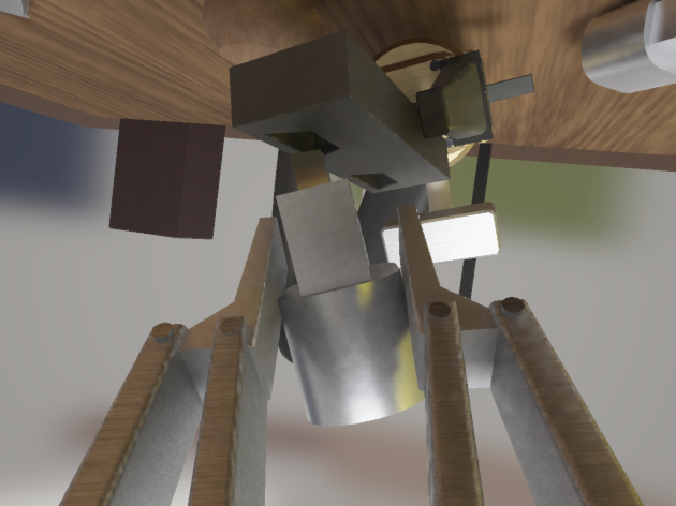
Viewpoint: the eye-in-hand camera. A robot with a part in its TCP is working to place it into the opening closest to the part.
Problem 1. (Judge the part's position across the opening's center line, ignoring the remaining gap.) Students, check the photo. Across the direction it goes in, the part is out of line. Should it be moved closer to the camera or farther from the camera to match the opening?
Closer

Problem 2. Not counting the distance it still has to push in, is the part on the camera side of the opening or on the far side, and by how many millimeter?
On the far side, 2.2 mm.

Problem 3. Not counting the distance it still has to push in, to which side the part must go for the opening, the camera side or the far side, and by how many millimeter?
To the camera side, 2.2 mm.

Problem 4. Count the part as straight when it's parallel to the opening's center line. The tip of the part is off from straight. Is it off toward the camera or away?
toward

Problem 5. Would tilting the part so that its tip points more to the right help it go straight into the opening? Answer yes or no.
yes

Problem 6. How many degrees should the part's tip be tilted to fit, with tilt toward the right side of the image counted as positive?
10.1°

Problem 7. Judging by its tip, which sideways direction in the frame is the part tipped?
Left
